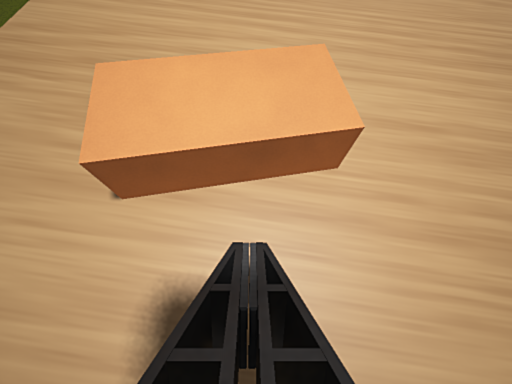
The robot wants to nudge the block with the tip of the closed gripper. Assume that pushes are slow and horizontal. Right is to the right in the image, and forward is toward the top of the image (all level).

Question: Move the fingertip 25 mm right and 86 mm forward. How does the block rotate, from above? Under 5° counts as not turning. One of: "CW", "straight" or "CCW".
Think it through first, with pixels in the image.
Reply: The push goes from (249, 266) to (304, 80).
In the image, it goes mostly up.
The center of mass is at (225, 119). Projected to the push's height, it's at (223, 101).
The push's line passes right of the center of mass.
Pushing up, right of the center of mass, turns it counterclockwise.
Answer: CCW

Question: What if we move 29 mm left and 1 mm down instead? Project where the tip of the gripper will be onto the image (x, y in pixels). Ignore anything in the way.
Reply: (157, 266)

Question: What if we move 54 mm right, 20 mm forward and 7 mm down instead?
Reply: (390, 216)

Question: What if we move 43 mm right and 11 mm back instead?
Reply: (390, 306)
